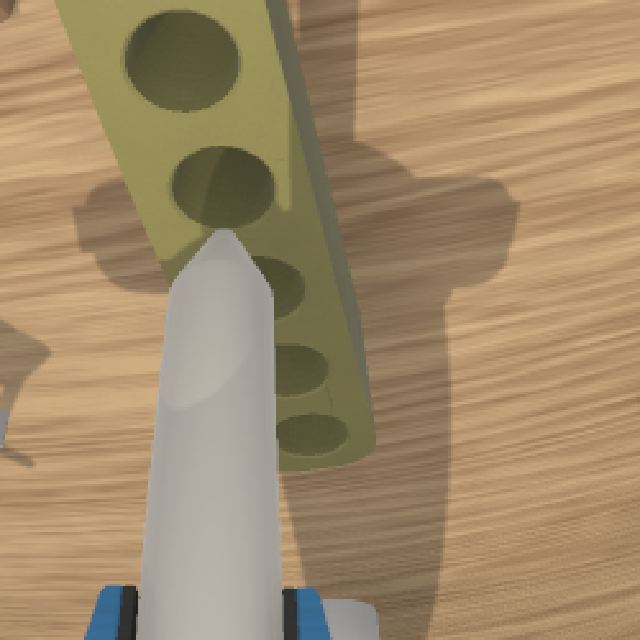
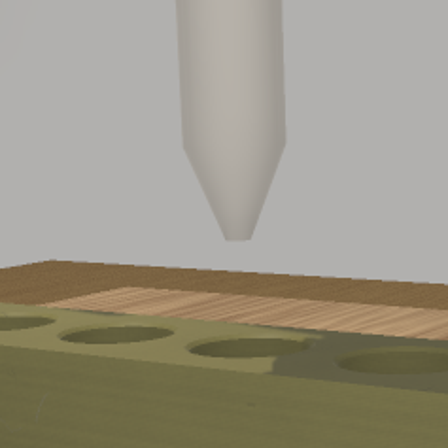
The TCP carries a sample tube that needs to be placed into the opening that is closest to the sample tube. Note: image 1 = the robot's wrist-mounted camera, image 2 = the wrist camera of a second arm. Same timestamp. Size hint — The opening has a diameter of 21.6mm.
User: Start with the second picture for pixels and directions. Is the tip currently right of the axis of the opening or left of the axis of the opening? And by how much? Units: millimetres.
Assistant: left, 1.4 mm
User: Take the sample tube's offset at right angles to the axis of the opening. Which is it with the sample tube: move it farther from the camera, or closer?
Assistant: Move it closer to the camera, 2.9 mm.
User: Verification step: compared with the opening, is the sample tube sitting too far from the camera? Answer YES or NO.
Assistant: YES
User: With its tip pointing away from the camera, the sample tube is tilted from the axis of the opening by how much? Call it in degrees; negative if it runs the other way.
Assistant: 0
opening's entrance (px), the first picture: [223, 191]
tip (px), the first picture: [224, 238]
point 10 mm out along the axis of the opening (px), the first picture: [221, 222]
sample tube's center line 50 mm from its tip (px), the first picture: [214, 467]
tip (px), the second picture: [238, 239]
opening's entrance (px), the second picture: [249, 345]
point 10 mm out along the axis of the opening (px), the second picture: [247, 288]
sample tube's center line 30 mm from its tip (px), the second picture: [231, 60]
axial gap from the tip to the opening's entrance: 18.1 mm
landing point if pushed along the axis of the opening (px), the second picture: [242, 342]
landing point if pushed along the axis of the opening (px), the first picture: [227, 179]
